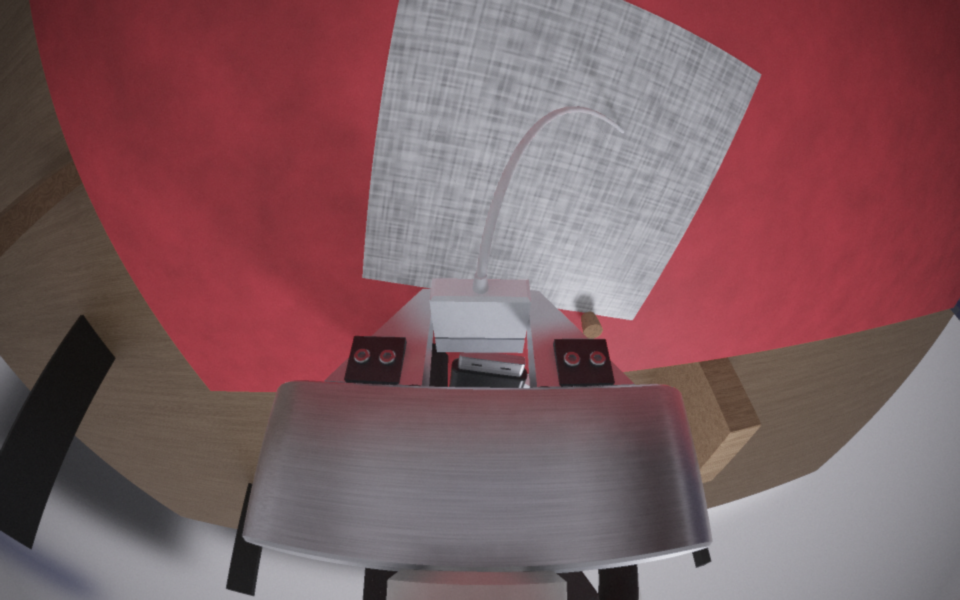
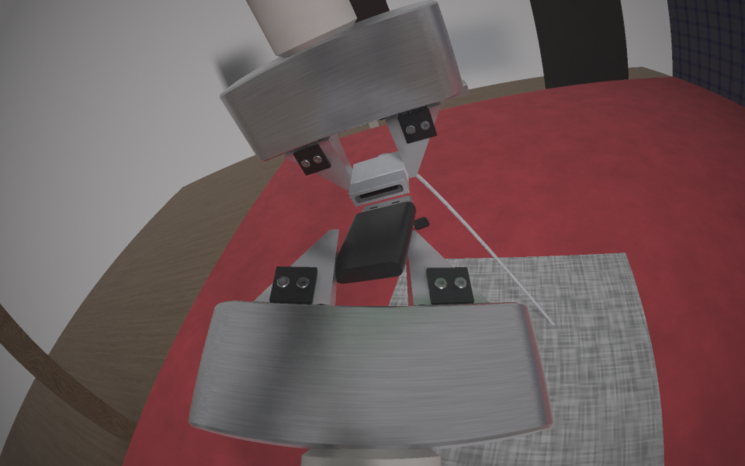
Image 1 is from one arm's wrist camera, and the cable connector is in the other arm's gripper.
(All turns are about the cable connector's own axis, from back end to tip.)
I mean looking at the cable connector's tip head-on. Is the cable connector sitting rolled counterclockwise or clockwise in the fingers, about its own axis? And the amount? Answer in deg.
Clockwise, 25°

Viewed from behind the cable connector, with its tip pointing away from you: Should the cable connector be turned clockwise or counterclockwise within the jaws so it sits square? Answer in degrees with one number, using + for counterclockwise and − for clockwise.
-25

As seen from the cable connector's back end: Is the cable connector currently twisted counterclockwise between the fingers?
Yes

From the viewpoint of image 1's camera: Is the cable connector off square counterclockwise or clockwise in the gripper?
Clockwise
